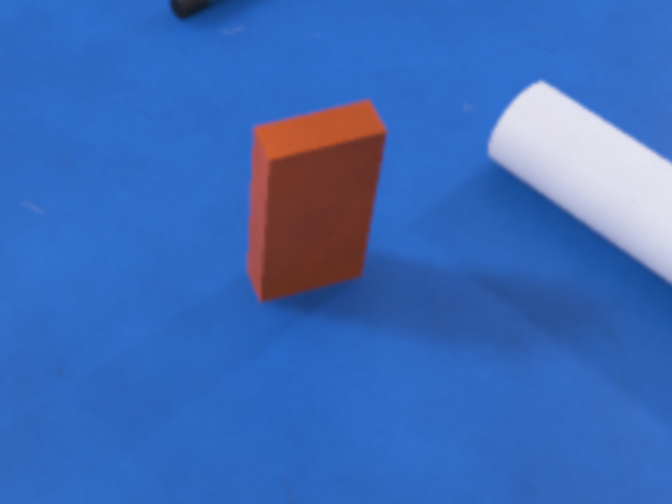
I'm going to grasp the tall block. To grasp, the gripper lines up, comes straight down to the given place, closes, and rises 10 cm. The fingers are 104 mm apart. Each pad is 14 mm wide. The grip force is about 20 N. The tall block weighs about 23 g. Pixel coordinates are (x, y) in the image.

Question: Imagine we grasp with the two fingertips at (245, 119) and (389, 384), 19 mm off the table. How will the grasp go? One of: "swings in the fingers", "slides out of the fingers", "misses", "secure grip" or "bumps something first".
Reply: secure grip
